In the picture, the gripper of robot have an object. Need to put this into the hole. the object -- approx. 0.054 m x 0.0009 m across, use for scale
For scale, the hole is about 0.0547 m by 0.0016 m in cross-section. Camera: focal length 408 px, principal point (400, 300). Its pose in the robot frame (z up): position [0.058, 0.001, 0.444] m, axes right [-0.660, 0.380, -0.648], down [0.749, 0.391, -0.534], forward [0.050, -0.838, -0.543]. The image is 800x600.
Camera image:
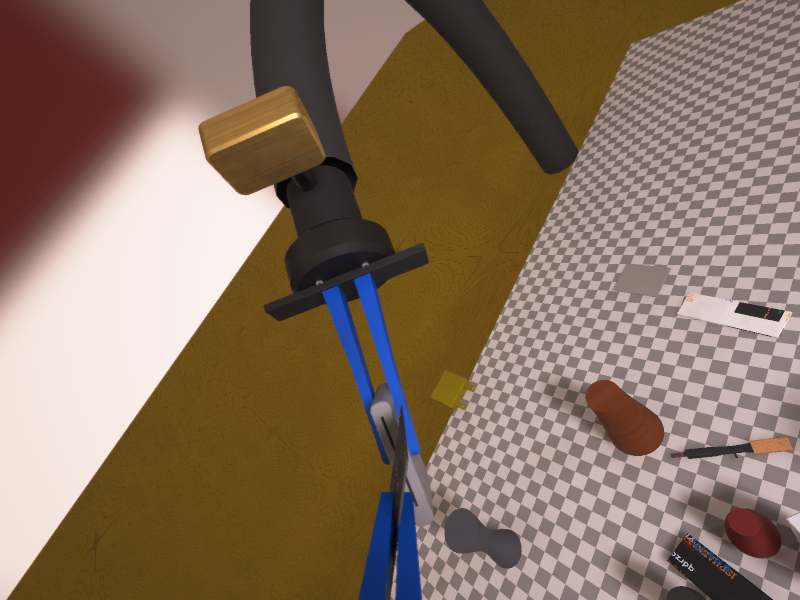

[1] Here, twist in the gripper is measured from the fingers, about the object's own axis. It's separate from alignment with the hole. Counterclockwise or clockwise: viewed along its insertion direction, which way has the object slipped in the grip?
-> It has slipped clockwise in the grip.
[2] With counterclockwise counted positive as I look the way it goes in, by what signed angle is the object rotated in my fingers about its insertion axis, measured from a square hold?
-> -8°
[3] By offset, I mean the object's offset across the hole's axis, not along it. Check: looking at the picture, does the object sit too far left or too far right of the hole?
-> Too far left
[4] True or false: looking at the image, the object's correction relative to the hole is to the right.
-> True
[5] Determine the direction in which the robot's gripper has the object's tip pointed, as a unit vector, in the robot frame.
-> [0.09, -0.83, -0.55]
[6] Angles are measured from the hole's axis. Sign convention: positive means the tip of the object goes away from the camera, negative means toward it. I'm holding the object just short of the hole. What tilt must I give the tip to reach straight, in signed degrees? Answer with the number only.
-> -5
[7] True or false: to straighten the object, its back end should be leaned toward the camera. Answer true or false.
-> false
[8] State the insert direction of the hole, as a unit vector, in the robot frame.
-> [0.00, -0.85, -0.53]
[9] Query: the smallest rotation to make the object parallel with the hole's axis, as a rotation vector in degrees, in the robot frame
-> [-1, 3, -4]
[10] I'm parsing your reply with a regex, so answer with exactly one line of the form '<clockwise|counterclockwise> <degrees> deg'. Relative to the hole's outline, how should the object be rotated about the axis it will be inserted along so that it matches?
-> counterclockwise 29 deg
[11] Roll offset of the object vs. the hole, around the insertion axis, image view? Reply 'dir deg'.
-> cw 29
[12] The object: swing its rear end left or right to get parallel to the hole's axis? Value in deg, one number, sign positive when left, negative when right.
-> +2
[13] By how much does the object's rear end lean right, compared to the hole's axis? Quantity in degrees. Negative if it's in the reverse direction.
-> +2
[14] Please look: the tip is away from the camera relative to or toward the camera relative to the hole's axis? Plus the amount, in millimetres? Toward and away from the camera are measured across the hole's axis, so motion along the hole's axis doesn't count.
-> 5.6 mm toward
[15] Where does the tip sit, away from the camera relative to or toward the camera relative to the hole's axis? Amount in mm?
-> 5.6 mm toward
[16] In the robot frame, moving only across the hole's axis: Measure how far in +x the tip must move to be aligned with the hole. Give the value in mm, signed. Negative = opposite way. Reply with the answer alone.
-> +2.8
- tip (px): (395, 453)
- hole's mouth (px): (399, 461)
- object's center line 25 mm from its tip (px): (395, 471)
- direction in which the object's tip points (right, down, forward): [-0.02, 0.04, 1.00]
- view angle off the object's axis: 18°
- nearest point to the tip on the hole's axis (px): (399, 464)
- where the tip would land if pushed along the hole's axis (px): (395, 451)
